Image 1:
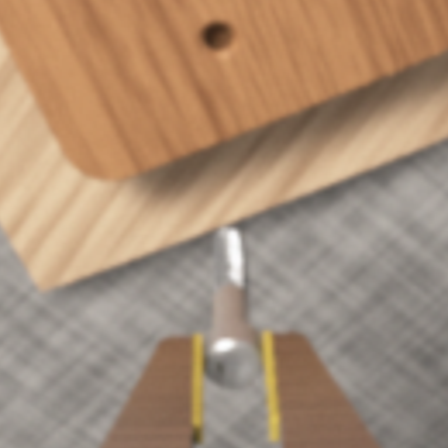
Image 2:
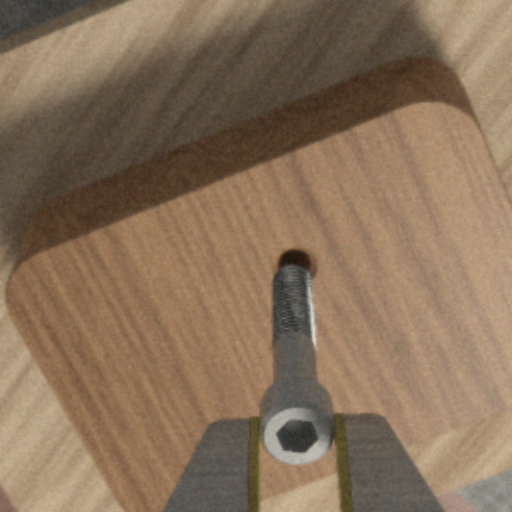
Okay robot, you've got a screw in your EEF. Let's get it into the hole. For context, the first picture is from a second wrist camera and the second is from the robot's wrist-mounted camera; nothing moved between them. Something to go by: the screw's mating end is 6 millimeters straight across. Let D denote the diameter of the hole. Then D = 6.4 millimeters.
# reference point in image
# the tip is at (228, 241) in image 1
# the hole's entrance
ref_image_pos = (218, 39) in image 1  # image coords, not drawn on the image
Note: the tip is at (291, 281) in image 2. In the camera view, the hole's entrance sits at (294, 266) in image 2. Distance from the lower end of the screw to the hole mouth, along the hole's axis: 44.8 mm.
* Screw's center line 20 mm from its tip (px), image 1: (231, 303)
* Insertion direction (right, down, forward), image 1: [-0.03, -0.34, 0.94]
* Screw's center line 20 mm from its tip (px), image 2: (294, 356)
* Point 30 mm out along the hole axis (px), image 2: (297, 355)
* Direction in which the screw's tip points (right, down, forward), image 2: [-0.03, -0.33, 0.94]
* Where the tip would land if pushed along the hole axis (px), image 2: (287, 158)
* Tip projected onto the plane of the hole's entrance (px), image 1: (224, 136)
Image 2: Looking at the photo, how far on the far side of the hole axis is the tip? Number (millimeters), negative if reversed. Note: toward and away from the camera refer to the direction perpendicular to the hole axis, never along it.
-22
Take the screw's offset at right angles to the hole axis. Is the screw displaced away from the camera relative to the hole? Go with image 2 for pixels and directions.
No
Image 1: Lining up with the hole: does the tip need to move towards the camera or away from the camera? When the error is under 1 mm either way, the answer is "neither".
Towards
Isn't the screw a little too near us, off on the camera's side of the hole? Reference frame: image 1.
No
